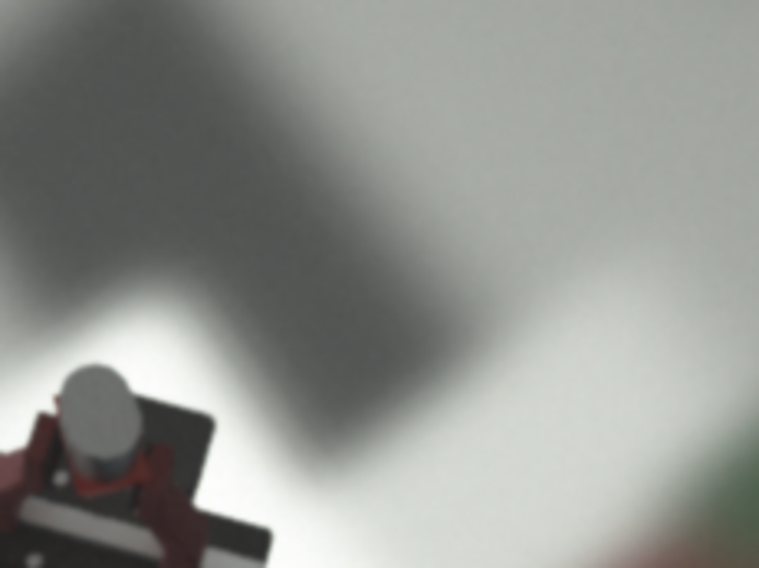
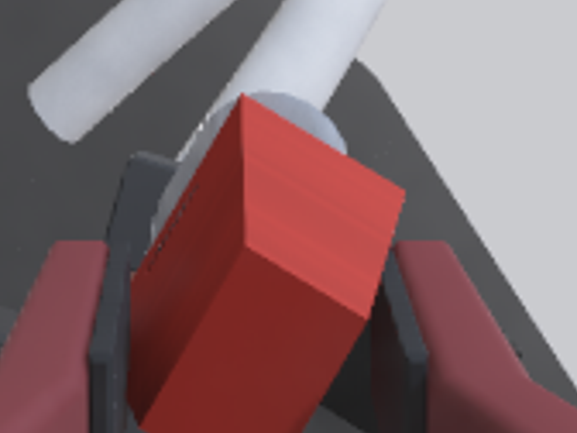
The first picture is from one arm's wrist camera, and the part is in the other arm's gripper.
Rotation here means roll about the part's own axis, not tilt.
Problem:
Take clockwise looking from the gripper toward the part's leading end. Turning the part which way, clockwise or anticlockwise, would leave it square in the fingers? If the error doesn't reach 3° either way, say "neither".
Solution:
Anticlockwise
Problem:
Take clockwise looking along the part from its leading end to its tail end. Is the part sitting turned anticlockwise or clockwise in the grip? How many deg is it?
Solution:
30° anticlockwise
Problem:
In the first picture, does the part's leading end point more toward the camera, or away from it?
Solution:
Toward
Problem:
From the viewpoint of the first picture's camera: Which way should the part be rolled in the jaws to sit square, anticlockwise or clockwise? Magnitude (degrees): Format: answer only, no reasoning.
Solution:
30° clockwise
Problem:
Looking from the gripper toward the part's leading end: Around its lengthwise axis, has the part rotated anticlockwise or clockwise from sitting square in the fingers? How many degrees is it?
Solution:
30° clockwise
